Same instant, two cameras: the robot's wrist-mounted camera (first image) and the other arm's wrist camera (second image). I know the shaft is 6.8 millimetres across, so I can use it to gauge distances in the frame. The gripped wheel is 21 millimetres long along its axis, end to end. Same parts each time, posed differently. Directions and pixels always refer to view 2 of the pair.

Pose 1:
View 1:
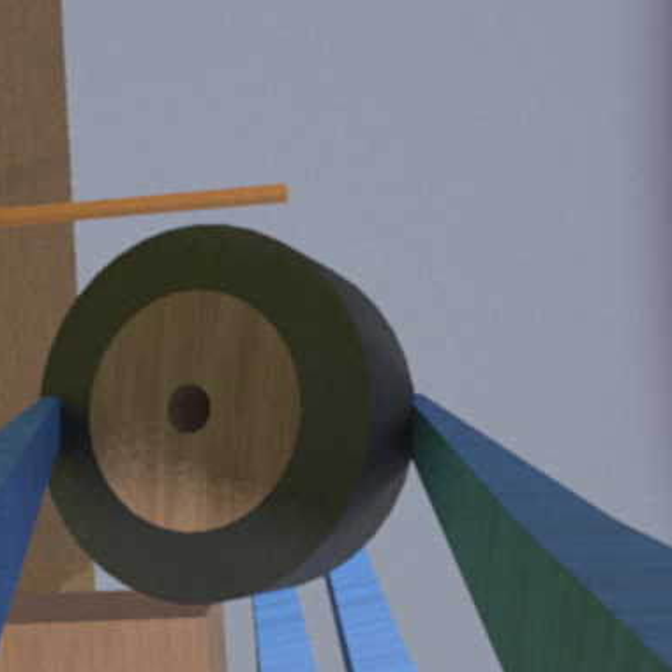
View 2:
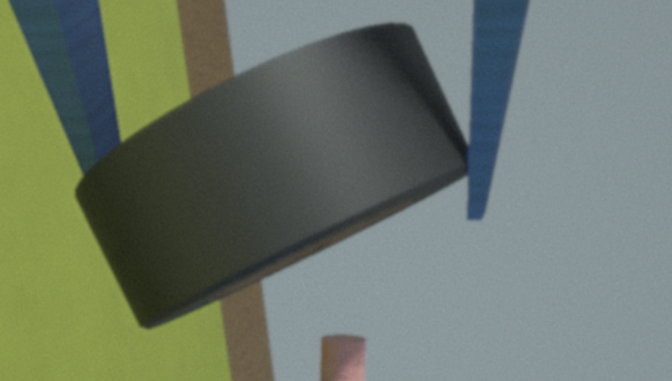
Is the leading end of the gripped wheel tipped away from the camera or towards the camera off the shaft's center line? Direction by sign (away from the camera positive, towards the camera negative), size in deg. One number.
-7
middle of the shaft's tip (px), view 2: [343, 338]
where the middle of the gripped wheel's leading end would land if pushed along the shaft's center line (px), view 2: [307, 340]
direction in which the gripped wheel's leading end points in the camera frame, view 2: [0.44, 0.90, 0.06]
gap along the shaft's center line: 12.9 mm

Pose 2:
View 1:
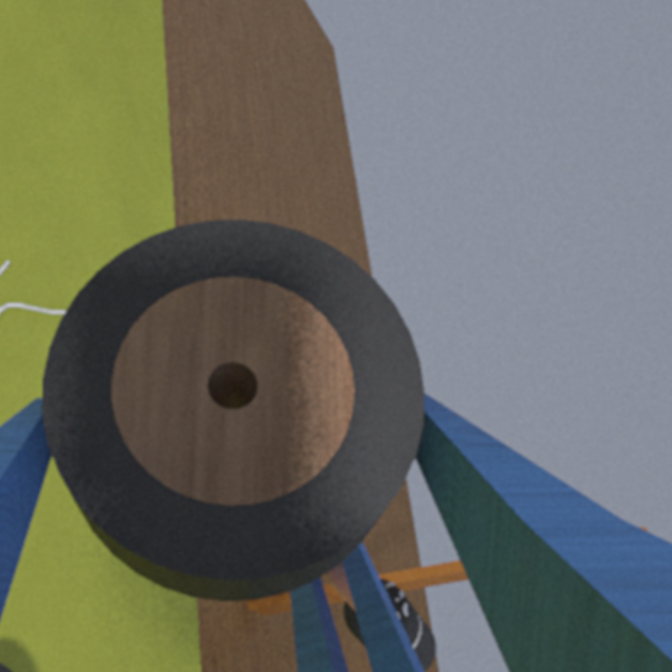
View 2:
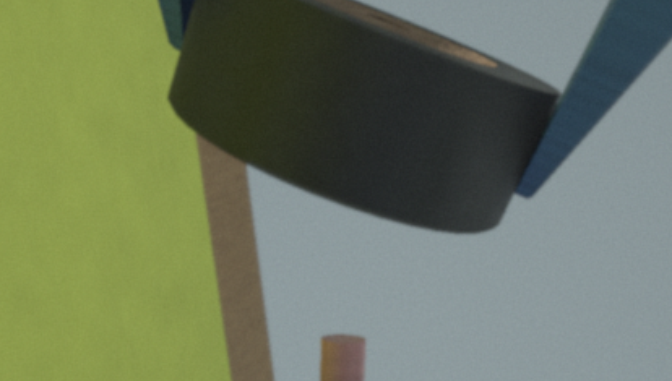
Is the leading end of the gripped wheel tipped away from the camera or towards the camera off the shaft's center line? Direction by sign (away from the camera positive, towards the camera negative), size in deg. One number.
+13
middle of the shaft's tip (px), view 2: [343, 338]
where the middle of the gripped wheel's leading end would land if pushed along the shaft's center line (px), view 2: [330, 329]
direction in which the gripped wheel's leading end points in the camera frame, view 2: [-0.34, 0.85, 0.40]
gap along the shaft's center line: 26.3 mm

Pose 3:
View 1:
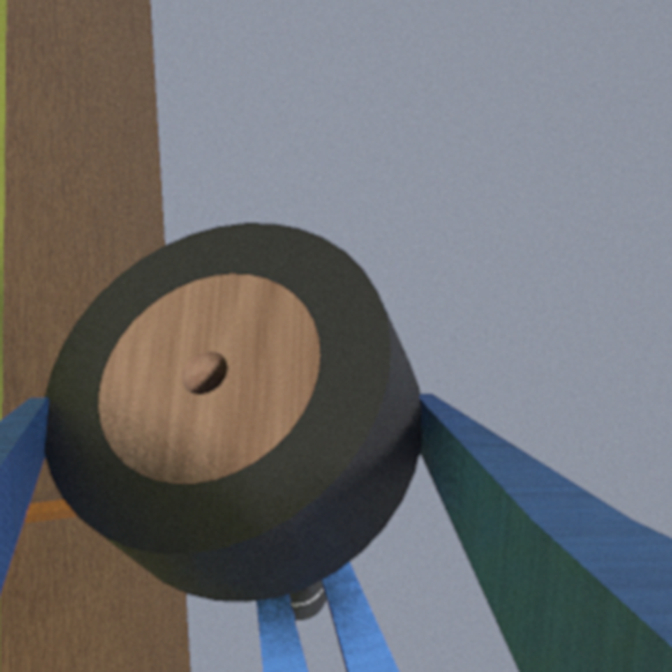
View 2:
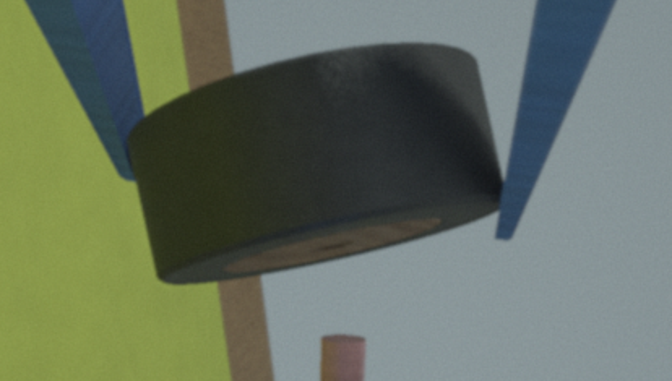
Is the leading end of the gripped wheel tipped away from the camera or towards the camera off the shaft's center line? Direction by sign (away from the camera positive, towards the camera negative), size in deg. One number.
-11
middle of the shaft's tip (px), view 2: [343, 338]
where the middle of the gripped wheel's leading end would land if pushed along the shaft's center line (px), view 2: [329, 334]
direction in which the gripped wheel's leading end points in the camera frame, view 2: [0.21, 0.98, 0.00]
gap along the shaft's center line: 13.2 mm

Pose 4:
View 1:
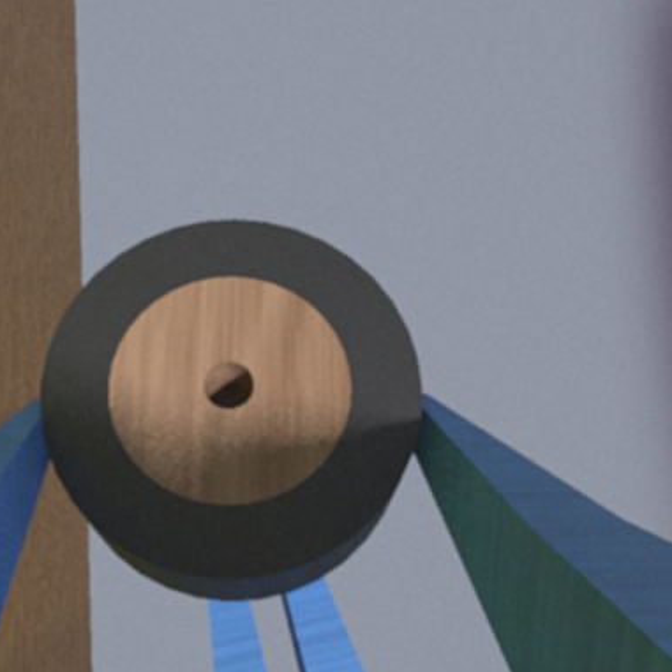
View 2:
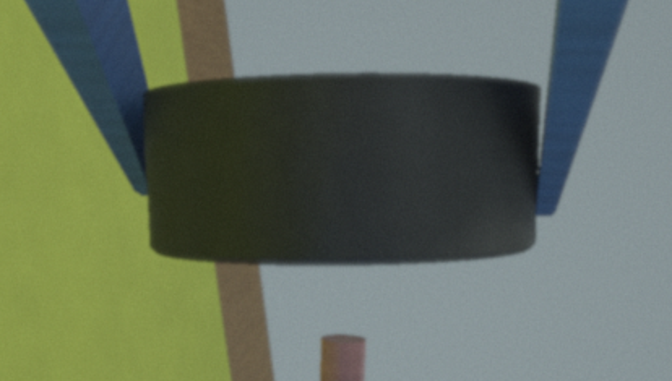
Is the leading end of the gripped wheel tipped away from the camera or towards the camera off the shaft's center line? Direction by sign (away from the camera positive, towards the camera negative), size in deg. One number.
-1
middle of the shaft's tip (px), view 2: [343, 338]
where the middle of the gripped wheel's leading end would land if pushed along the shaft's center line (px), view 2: [337, 345]
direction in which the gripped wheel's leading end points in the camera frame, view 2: [0.01, 0.98, 0.18]
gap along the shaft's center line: 14.0 mm
